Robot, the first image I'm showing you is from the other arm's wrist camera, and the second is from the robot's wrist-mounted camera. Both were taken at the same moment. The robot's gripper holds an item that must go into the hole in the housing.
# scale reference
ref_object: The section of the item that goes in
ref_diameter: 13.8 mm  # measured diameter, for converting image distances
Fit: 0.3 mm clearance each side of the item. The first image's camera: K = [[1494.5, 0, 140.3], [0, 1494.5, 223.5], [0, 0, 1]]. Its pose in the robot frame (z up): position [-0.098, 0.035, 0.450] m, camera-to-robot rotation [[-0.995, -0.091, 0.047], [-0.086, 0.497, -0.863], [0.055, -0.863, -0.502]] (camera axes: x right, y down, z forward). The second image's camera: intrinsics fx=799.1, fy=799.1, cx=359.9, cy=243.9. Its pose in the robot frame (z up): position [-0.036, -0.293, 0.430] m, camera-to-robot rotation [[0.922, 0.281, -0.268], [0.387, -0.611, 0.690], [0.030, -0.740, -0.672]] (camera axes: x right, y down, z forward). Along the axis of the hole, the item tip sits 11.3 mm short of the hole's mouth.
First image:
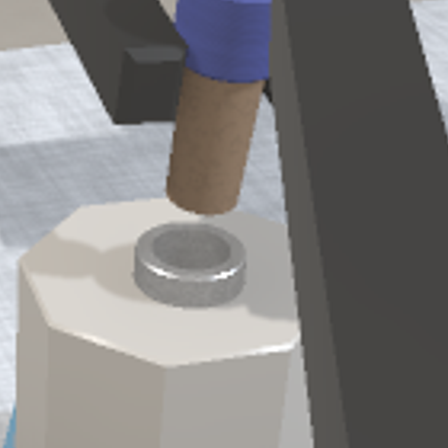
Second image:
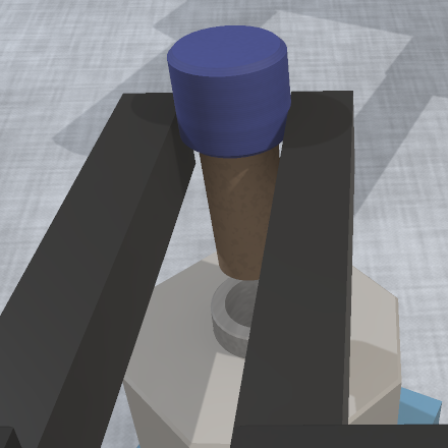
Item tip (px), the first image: x=201, y=194
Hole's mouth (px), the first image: x=191, y=248
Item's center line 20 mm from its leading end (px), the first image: x=219, y=96
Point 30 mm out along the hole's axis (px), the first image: x=203, y=98
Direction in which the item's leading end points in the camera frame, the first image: [-0.13, 0.81, 0.57]
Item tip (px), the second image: x=252, y=259
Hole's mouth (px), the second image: x=260, y=301
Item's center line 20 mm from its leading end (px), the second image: x=241, y=170
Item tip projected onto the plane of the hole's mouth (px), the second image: x=256, y=300
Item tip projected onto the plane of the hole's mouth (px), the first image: x=197, y=249

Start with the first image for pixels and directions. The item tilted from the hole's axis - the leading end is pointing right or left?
Left

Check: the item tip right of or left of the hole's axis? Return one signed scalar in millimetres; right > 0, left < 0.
1.1

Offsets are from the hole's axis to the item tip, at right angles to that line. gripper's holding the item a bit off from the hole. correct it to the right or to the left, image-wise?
to the left

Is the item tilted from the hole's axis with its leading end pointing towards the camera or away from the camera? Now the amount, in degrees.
4.2° away

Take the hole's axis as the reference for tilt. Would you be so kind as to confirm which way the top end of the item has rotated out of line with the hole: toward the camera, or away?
Toward
